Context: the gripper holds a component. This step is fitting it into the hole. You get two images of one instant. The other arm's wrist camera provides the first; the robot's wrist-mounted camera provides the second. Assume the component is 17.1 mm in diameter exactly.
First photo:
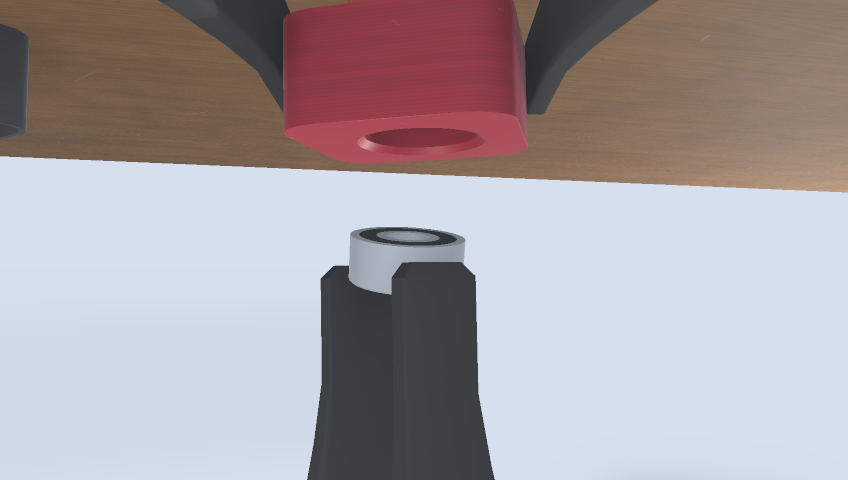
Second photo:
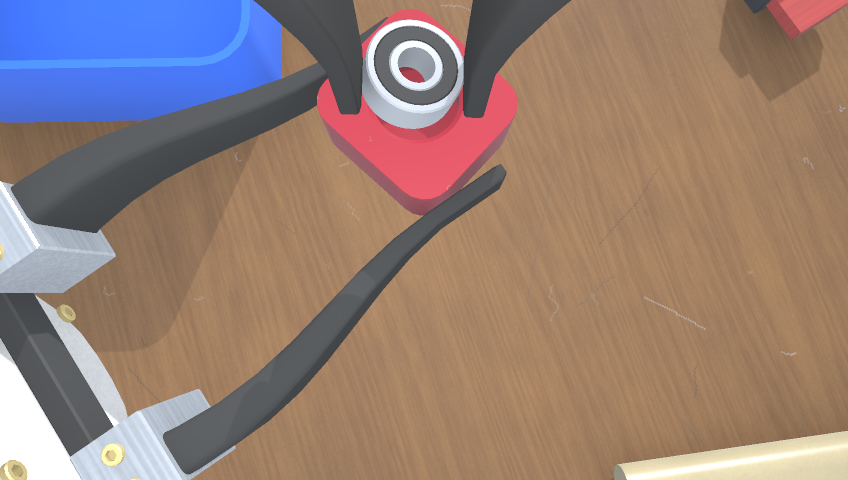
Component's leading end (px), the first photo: [408, 236]
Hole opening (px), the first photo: [421, 142]
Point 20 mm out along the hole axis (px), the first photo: [423, 271]
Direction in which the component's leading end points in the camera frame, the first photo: [0.06, -0.98, -0.18]
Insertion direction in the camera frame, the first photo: [-0.02, -1.00, 0.05]
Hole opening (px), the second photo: [415, 96]
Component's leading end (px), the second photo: [407, 83]
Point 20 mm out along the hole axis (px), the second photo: [415, 50]
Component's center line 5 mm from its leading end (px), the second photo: [414, 70]
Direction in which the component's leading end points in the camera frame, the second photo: [-0.24, 0.22, 0.95]
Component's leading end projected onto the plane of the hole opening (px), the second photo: [409, 113]
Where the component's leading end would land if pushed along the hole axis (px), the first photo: [406, 138]

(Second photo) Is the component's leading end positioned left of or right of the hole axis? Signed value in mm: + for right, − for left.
-1

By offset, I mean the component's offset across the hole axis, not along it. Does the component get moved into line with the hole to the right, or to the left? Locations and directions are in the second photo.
right

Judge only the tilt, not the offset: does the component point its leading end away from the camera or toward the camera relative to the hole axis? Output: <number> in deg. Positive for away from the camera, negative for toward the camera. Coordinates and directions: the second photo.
-3

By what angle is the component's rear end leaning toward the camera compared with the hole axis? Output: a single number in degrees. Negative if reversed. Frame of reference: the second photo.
-3

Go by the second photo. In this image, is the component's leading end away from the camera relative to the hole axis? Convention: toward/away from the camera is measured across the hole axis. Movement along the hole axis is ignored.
No

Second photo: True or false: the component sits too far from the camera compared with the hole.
False

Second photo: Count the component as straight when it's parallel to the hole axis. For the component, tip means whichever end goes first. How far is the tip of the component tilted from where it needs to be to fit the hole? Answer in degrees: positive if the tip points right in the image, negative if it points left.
-14°

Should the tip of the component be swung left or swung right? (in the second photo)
It should be swung right.

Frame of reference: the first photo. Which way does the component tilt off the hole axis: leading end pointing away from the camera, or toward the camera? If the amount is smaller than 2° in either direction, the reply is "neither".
Toward

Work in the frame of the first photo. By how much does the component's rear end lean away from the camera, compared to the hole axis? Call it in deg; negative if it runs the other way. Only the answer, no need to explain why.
+13
